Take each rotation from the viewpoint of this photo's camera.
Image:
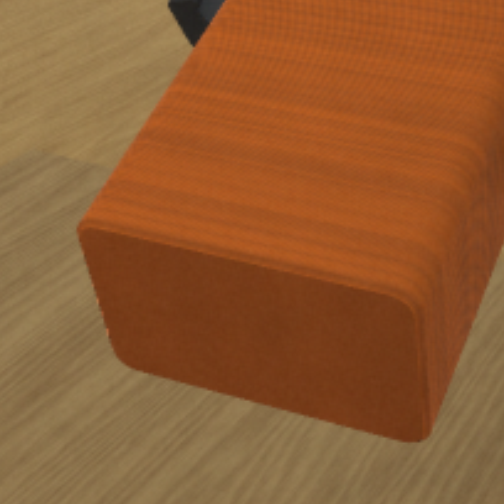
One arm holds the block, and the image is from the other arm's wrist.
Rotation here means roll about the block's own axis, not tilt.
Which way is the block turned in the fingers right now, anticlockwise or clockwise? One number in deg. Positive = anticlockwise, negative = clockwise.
-15

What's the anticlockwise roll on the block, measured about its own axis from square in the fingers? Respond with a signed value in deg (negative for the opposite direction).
-15
